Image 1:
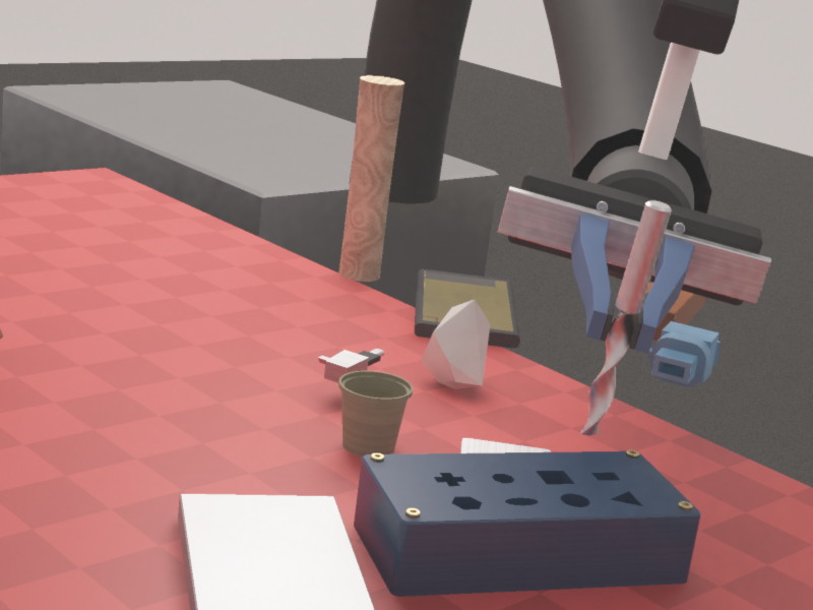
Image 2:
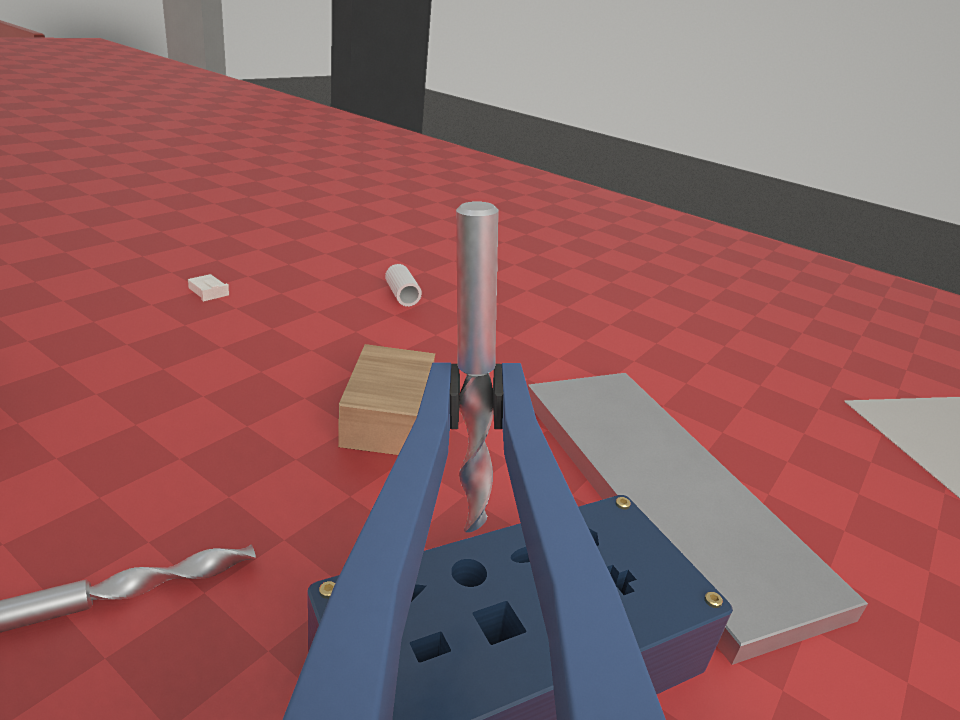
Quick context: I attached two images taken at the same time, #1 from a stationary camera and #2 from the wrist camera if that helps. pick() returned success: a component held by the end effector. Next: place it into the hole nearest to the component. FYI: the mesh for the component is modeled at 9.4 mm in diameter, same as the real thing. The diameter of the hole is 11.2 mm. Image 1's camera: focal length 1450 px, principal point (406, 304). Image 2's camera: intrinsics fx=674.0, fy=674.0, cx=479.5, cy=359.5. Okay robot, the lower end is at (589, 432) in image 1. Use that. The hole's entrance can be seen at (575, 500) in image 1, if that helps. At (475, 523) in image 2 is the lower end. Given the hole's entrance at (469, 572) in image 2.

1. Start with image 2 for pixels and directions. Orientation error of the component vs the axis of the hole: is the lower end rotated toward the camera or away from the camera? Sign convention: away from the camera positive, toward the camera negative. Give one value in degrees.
-1

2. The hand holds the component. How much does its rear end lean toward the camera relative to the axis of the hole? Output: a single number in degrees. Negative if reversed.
-1

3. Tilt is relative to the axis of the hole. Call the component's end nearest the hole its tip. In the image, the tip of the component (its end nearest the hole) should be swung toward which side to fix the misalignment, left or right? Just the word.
left
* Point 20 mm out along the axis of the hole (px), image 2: (476, 525)
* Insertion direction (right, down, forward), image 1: [-0.12, 0.94, 0.31]
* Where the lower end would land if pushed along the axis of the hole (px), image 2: (465, 586)
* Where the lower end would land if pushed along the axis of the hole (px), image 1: (578, 494)
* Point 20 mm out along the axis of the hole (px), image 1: (583, 451)
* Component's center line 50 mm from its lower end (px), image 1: (626, 311)
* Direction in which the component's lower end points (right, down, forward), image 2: [-0.01, 0.88, 0.47]

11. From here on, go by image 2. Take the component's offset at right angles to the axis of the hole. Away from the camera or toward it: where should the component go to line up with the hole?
Away from it
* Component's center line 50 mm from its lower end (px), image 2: (476, 369)
